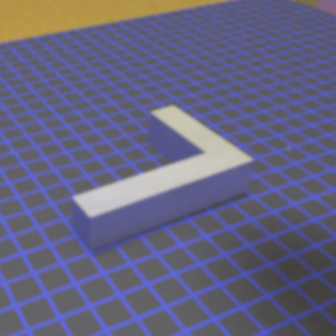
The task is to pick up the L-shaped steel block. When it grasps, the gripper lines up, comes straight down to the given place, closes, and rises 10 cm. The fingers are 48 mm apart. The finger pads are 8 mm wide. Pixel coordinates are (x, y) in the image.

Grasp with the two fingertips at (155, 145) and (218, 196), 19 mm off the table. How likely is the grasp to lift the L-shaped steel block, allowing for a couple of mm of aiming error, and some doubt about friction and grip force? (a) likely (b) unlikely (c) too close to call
c
